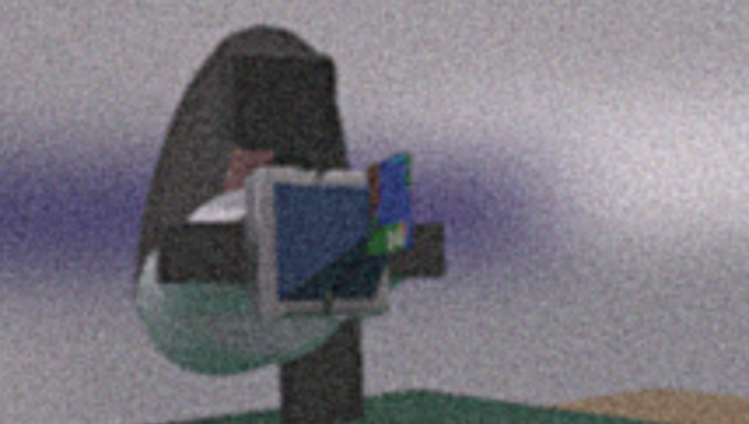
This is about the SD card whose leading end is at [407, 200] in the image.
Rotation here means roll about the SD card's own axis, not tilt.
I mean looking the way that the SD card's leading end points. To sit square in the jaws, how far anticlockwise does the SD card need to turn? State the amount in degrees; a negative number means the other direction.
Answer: -1
